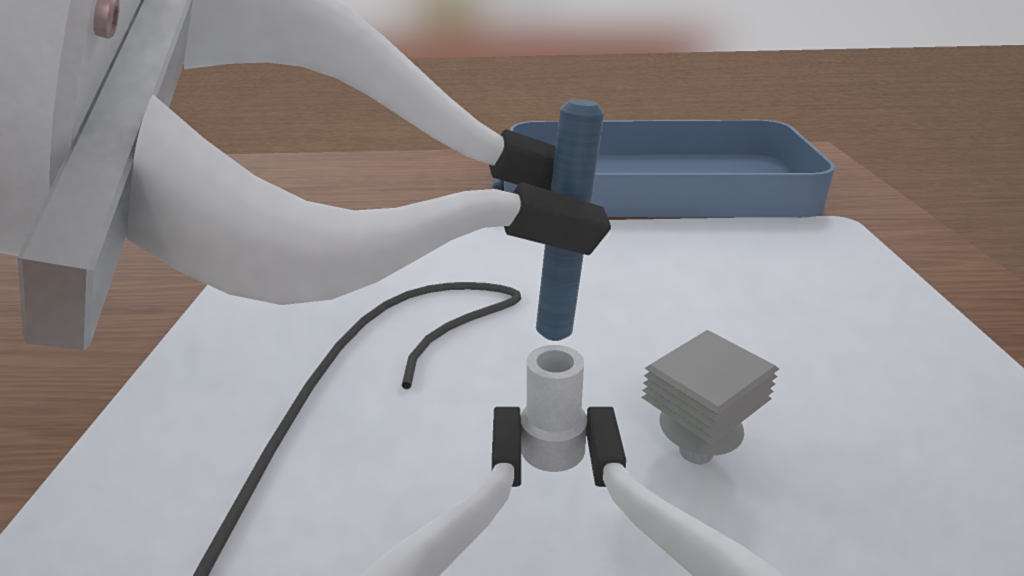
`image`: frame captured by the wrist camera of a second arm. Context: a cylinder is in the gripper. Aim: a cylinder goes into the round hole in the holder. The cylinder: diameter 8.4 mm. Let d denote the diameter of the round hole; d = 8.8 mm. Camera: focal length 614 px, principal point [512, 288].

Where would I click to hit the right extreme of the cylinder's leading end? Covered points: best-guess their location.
[565, 335]
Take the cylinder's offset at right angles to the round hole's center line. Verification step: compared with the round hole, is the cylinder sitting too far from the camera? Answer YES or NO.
YES
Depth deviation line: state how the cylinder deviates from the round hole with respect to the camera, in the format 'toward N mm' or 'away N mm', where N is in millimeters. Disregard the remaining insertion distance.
away 1.1 mm
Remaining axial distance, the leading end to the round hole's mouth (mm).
6.6 mm
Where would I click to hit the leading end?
[553, 334]
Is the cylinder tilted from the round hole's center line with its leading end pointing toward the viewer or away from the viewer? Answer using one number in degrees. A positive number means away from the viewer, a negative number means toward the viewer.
-1.3
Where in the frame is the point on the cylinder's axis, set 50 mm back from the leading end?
[581, 112]
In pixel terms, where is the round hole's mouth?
[555, 361]
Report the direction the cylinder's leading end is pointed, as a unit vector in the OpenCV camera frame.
[-0.08, 0.88, 0.47]
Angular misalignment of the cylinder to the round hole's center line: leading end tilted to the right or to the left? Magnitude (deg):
left, 4.9°
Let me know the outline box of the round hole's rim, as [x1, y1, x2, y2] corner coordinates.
[536, 350, 574, 372]
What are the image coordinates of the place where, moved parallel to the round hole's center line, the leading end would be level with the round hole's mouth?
[552, 358]
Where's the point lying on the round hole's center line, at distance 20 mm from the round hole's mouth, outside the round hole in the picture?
[557, 285]
